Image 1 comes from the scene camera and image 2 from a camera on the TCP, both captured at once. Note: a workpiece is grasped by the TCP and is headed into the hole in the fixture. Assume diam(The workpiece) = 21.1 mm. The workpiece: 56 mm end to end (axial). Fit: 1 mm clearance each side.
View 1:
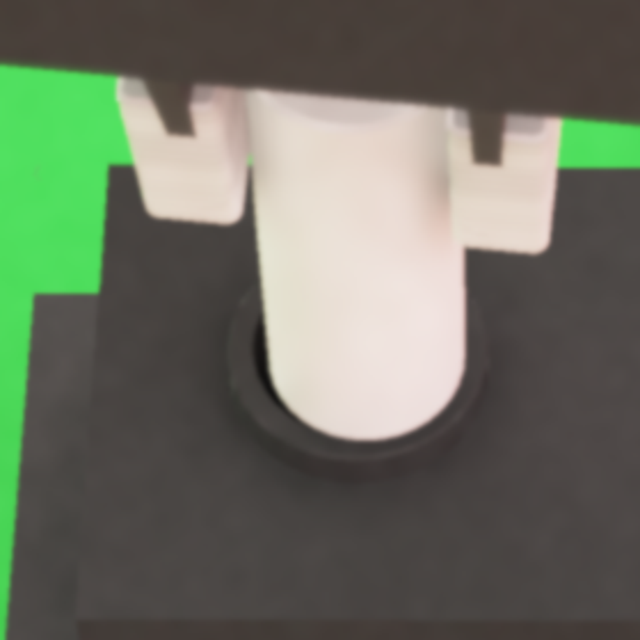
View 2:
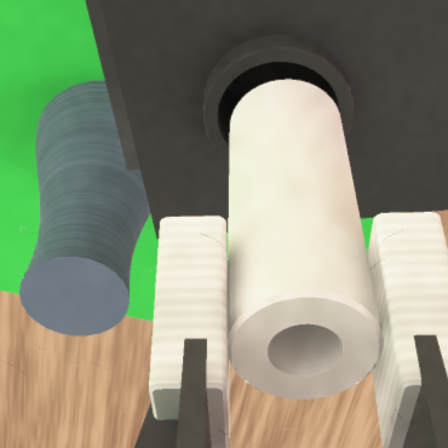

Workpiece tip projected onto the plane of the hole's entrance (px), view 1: (367, 362)

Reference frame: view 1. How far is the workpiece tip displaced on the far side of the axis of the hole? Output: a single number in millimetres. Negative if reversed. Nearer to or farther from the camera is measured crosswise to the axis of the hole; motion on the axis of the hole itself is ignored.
-2

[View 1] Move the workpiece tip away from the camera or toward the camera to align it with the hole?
Away
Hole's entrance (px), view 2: (278, 116)
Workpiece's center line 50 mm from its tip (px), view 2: (302, 318)
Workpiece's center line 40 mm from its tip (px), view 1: (356, 140)
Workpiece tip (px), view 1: (367, 356)
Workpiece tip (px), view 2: (285, 128)
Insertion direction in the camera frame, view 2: [0.00, -0.59, 0.81]

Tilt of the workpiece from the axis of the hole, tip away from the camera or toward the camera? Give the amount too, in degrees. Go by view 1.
0°
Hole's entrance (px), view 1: (357, 346)
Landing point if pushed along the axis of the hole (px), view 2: (285, 124)
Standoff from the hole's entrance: 1 mm
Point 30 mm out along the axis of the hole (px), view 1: (351, 189)
